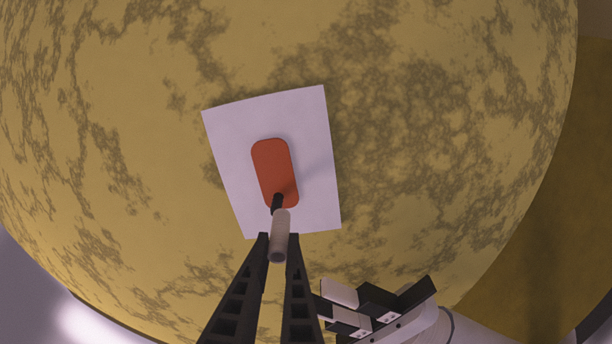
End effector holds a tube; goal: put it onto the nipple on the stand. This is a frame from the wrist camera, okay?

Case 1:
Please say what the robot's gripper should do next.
Tilt the tube's tail end 2.4° to the left and 2.1° toward the viewer, pivoting on its leading end. Shift the tube 0.0051 m to the left and 0.0012 m away from the viewer. Then guide it straight on.
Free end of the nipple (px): (275, 213)
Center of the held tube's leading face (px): (281, 215)
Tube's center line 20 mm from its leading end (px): (280, 233)
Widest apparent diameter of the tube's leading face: 18 px
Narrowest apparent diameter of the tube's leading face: 14 px
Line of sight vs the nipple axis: 36.7°
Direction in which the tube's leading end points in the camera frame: [-0.03, -0.48, 0.88]
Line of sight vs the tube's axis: 39.1°
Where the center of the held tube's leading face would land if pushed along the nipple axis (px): (282, 213)
